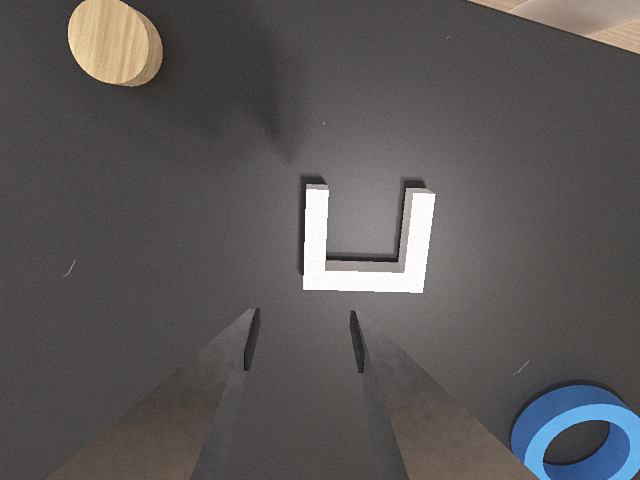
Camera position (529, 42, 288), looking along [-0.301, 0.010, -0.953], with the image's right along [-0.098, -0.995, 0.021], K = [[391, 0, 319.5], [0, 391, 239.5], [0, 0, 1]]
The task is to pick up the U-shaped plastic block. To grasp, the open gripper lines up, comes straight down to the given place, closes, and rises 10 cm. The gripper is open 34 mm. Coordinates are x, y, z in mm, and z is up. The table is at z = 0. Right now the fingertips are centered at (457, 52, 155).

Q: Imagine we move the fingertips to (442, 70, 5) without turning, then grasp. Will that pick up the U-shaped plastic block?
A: No

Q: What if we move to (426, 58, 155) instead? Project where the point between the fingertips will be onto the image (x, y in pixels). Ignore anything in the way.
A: (299, 386)

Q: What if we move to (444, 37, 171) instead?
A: (352, 366)

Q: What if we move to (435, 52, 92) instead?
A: (311, 296)

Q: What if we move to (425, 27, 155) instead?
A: (375, 379)
